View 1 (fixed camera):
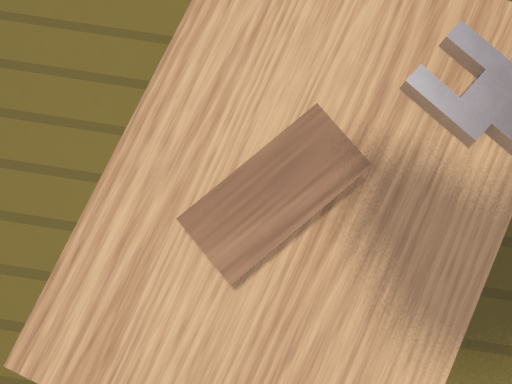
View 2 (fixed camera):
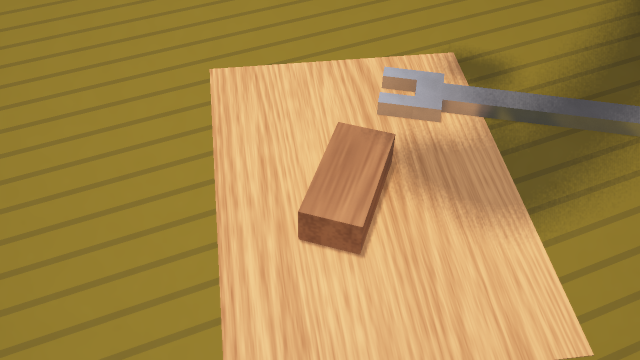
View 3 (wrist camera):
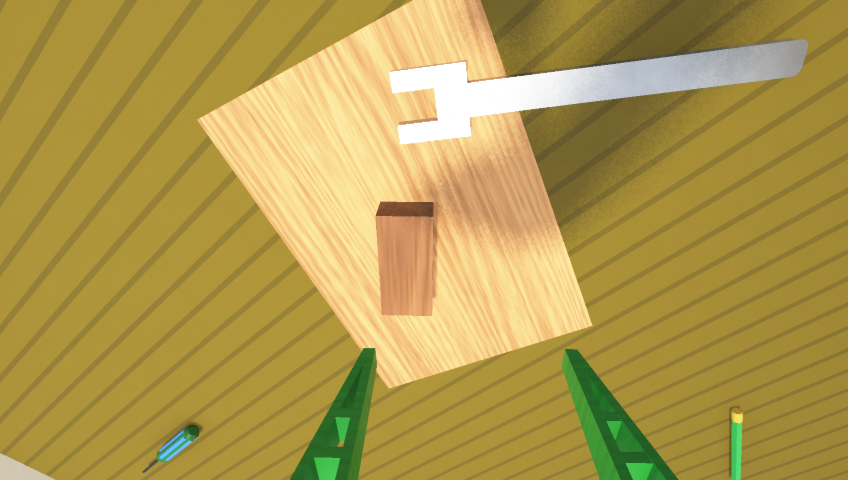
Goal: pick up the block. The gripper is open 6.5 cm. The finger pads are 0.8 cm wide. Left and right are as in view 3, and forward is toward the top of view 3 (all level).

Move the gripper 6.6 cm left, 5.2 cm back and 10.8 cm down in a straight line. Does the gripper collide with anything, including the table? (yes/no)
no
